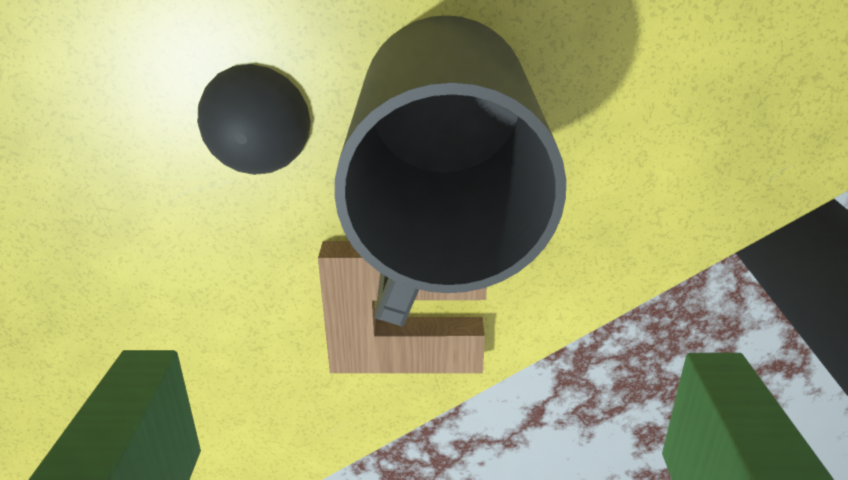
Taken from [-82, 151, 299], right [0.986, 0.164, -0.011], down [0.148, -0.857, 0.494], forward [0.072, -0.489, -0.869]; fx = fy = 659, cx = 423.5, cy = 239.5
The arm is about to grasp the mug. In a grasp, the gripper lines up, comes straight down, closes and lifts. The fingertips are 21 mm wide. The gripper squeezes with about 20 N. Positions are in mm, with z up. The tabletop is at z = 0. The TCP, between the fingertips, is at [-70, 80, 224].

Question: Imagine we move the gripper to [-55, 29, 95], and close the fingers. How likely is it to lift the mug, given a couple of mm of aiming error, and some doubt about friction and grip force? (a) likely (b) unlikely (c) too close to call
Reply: c
